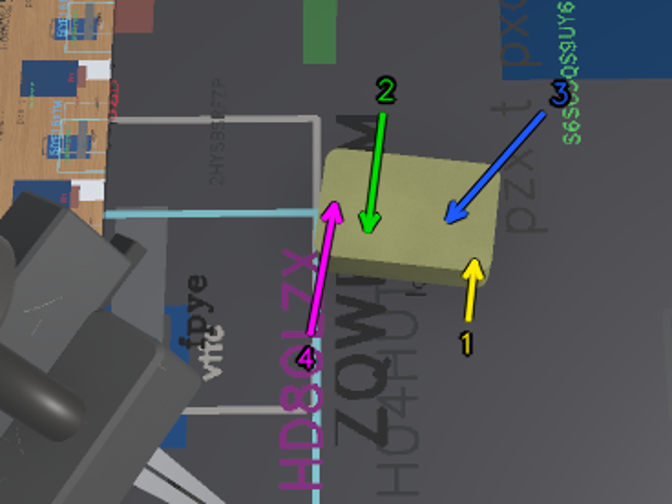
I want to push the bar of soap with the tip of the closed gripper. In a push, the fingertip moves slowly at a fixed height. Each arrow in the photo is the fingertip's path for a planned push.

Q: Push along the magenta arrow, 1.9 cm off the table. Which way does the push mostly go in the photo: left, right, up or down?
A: up

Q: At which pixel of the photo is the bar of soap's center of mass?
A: [407, 219]

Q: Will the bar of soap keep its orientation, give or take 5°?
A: No
